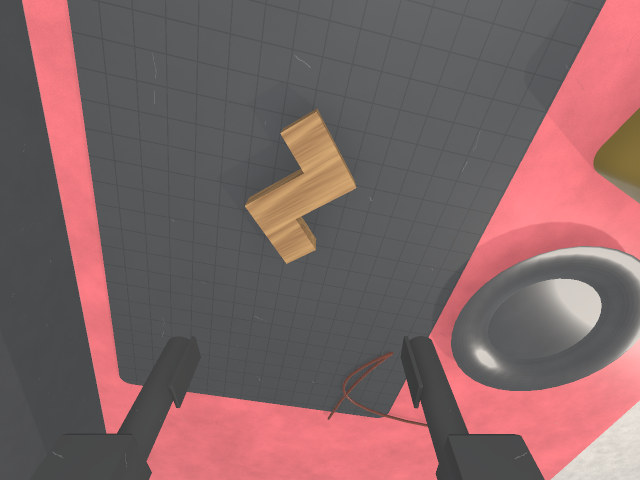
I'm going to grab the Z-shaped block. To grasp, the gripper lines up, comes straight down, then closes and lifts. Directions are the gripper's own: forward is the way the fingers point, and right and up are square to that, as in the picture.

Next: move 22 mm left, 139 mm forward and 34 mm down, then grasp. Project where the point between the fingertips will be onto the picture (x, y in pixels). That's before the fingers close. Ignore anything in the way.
(286, 249)

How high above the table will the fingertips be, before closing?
10 mm

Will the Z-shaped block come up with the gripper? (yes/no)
yes
